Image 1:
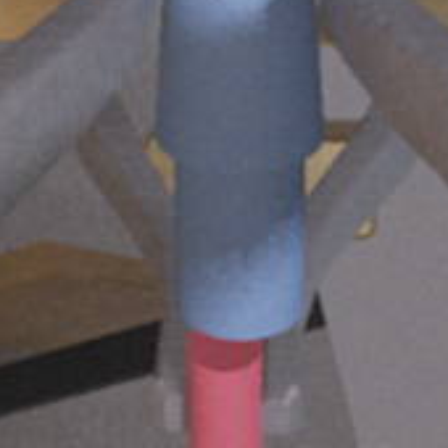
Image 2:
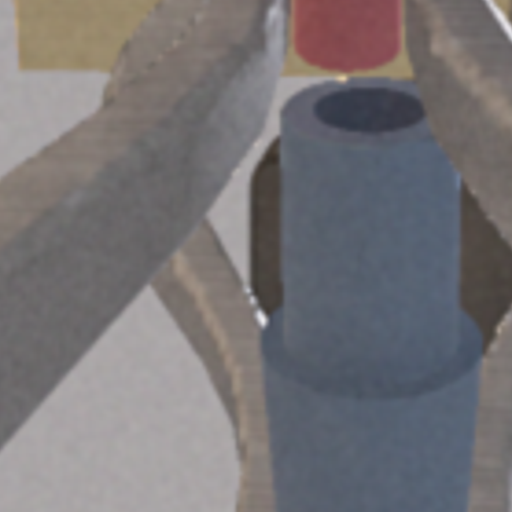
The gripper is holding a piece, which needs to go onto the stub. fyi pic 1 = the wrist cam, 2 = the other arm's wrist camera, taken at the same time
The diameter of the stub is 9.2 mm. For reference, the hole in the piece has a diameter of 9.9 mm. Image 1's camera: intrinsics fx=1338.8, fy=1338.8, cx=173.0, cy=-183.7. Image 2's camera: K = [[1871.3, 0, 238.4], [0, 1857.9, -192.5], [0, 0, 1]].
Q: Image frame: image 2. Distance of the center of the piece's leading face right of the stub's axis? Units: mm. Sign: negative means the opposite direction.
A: 2
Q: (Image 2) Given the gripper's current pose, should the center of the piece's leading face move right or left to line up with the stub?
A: left
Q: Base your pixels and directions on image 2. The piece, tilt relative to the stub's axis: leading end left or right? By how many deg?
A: 0.0 degrees
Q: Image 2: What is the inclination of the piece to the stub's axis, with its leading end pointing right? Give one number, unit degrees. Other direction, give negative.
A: 0.0
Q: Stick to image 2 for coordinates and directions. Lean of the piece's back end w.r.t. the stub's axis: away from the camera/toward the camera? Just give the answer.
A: toward
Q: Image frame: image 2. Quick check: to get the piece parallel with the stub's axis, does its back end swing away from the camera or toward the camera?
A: away
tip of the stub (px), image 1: (224, 344)
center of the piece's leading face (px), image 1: (239, 303)
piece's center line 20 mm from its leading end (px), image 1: (239, 150)
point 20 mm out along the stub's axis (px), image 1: (222, 209)
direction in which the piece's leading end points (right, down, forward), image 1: [0.01, 0.98, 0.22]
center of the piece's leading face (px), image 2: (369, 109)
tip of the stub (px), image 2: (347, 45)
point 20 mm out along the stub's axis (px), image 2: (349, 239)
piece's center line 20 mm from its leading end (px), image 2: (370, 316)
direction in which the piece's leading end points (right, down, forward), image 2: [-0.02, -0.97, -0.24]
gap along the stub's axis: 6 mm
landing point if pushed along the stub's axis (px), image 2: (369, 45)
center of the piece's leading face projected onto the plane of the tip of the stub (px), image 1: (240, 344)
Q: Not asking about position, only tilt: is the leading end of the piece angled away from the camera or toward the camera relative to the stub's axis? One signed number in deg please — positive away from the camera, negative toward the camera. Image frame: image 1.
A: -8.2
